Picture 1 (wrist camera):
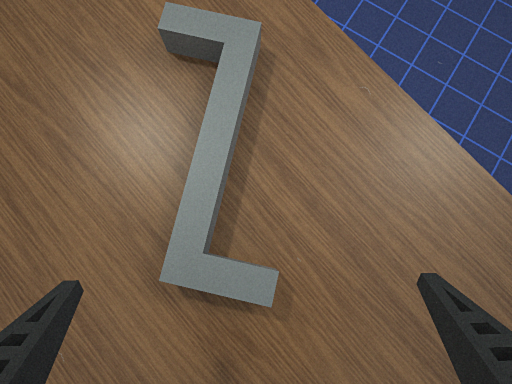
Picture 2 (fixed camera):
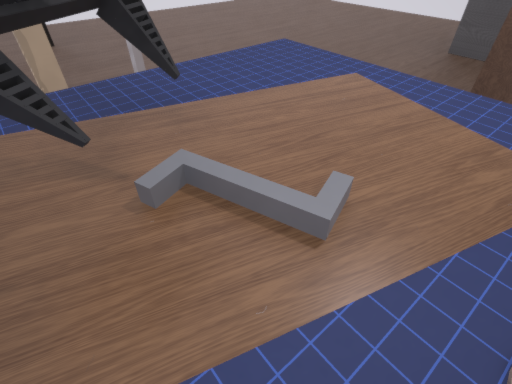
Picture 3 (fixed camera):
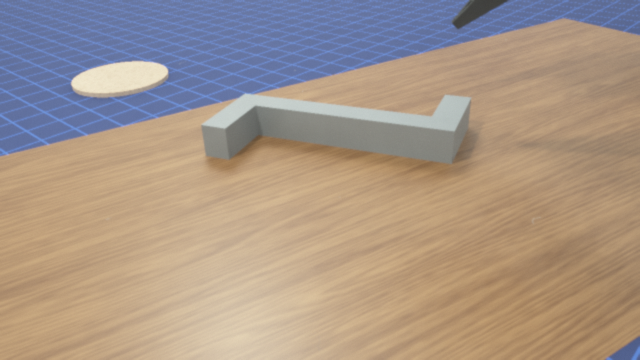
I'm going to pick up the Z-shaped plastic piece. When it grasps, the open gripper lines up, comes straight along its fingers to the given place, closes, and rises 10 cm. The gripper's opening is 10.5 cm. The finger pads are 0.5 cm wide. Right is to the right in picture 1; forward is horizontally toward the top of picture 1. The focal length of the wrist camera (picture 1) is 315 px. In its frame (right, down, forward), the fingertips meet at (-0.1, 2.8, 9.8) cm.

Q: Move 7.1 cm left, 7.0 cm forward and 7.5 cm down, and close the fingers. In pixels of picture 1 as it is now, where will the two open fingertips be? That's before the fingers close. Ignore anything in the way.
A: (38, 144) and (220, 142)

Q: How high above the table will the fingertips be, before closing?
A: 1.5 cm

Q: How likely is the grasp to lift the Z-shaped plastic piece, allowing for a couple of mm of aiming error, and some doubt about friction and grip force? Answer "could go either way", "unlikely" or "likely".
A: unlikely

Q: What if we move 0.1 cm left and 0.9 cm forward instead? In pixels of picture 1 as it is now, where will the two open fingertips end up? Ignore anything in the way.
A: (81, 255) and (413, 249)

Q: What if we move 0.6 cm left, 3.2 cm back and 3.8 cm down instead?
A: (108, 356) and (362, 349)

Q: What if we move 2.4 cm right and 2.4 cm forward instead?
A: (163, 209) and (484, 204)

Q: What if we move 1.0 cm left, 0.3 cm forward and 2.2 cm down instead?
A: (86, 269) and (363, 263)

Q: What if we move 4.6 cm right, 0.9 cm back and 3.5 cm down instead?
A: (236, 298) and (487, 292)

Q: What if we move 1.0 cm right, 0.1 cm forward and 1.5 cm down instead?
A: (132, 279) and (423, 272)

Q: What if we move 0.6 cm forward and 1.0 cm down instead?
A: (98, 264) and (402, 258)
